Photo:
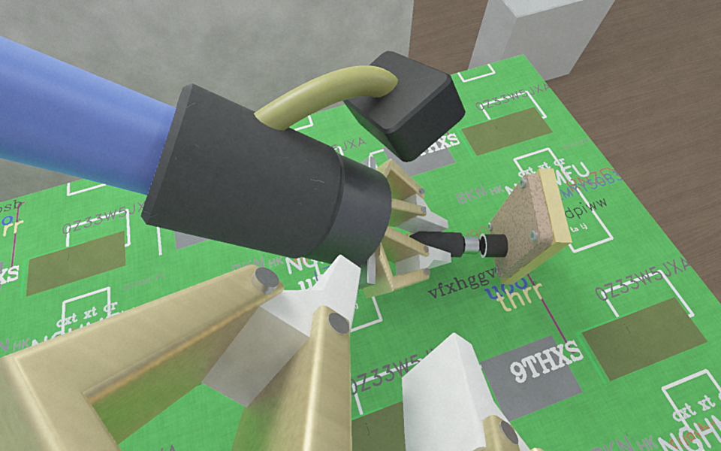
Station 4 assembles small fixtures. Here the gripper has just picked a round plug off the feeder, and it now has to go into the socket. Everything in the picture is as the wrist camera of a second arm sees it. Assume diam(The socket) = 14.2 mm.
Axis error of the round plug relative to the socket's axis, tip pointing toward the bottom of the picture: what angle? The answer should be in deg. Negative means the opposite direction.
1.1
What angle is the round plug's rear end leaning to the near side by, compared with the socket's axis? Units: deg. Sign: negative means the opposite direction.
3.0
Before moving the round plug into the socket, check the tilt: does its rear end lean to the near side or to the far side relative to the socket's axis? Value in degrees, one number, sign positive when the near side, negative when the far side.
3.0
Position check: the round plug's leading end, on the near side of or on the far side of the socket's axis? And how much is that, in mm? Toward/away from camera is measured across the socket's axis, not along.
Unclear from this view: somewhere between 2.0 mm to the far side and 12.0 mm to the far side. I'd look again from closer, or from another side.
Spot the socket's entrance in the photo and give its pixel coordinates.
(482, 245)
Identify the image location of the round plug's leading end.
(478, 245)
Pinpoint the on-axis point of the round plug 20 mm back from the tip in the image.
(451, 244)
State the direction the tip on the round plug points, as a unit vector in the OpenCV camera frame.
[1.00, 0.03, 0.01]
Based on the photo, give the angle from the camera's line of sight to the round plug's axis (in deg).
70.4°
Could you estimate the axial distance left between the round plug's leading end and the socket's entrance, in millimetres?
1.8 mm
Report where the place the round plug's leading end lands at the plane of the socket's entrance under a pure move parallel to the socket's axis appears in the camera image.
(481, 245)
